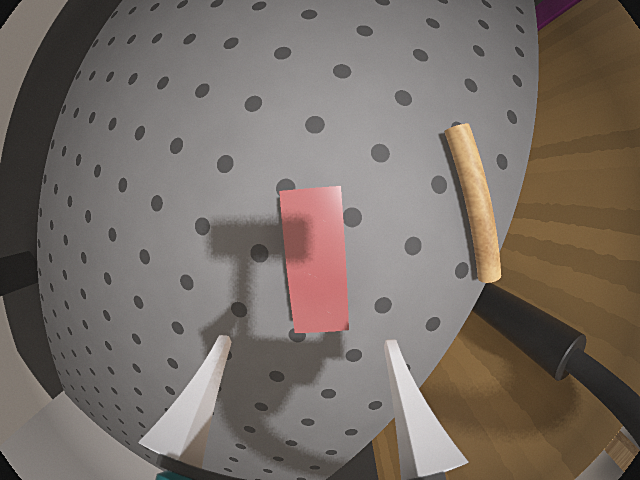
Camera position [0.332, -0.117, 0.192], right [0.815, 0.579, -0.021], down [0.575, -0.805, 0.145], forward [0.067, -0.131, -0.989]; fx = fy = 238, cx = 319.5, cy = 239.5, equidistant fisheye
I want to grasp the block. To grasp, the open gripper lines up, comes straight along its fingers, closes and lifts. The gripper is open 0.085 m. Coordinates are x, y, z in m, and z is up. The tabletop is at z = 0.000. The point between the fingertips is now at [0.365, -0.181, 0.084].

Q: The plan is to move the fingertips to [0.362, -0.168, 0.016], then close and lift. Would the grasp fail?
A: No

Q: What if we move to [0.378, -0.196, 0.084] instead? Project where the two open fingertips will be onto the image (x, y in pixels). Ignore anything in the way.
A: [238, 366] and [383, 370]

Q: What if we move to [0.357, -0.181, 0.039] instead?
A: [242, 300] and [361, 302]

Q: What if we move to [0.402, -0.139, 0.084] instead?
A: [329, 324] and [474, 314]

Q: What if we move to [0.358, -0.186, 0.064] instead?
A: [229, 321] and [364, 325]
